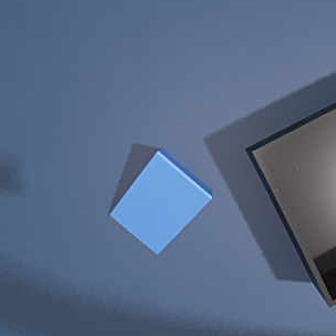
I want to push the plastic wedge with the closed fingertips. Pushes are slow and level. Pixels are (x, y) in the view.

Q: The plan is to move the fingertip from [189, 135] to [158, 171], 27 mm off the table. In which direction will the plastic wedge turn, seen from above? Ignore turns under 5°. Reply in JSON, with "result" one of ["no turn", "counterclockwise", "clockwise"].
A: {"result": "counterclockwise"}
